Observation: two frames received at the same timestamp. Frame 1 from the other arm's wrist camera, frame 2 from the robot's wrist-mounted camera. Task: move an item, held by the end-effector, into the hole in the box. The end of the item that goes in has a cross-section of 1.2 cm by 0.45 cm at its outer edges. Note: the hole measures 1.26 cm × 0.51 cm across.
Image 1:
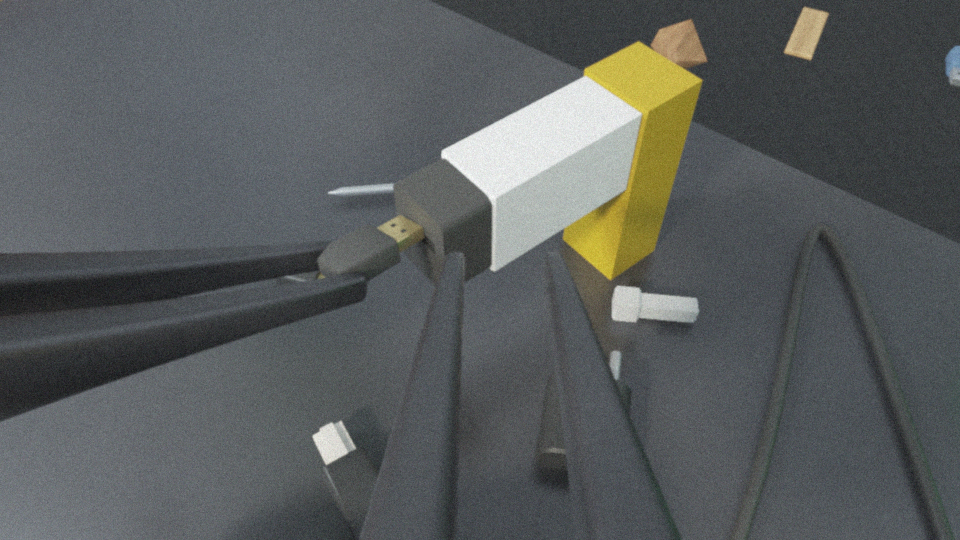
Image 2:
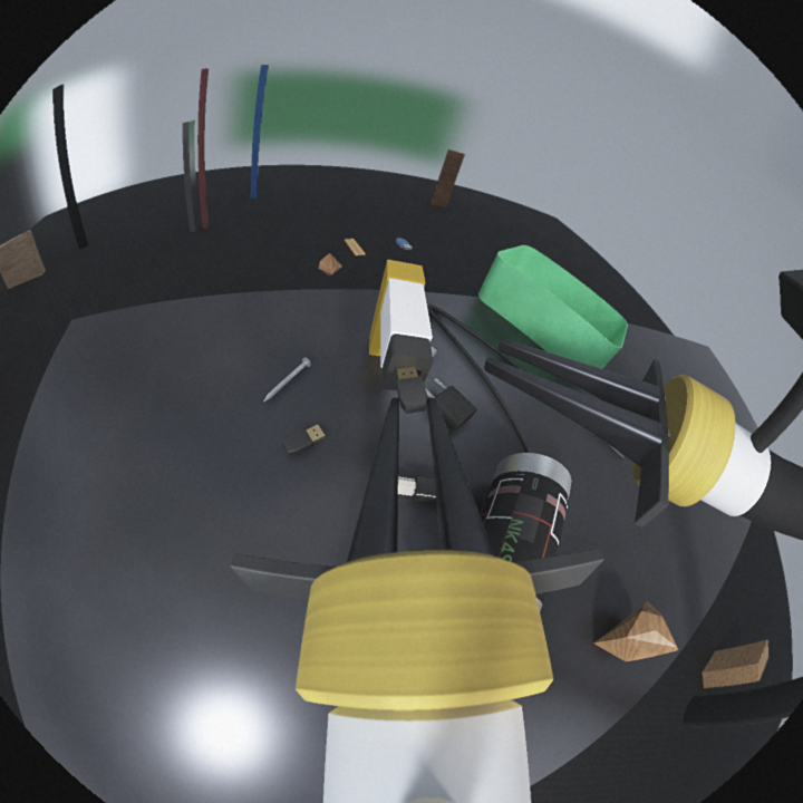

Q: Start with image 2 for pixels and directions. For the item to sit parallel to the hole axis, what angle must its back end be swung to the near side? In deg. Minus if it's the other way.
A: -4
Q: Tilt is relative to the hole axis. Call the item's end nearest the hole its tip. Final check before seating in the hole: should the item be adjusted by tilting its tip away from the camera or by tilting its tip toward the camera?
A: It should be adjusted by tilting its tip 4° toward the camera.
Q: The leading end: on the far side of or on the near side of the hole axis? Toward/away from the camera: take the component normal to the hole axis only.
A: near side
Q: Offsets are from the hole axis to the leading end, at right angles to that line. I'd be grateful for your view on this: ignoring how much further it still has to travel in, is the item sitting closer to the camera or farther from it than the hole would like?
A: closer
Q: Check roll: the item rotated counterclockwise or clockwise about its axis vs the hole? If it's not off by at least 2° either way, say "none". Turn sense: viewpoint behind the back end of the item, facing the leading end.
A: counterclockwise
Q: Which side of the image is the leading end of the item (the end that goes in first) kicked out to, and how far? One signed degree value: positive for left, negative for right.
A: 7°
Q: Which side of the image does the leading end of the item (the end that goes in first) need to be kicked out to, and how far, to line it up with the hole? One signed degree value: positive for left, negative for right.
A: -7°
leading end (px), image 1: [412, 226]
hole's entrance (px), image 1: [423, 238]
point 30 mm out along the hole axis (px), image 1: [346, 282]
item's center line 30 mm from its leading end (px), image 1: [338, 268]
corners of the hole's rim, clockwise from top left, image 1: [412, 222], [434, 244], [435, 254], [413, 232]
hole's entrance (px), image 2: [411, 372]
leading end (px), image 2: [405, 369]
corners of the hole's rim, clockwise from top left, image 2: [403, 368], [421, 370], [419, 375], [401, 373]
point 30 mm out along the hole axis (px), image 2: [415, 409]
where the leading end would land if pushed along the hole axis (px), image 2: [405, 368]
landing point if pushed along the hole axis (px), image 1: [415, 224]
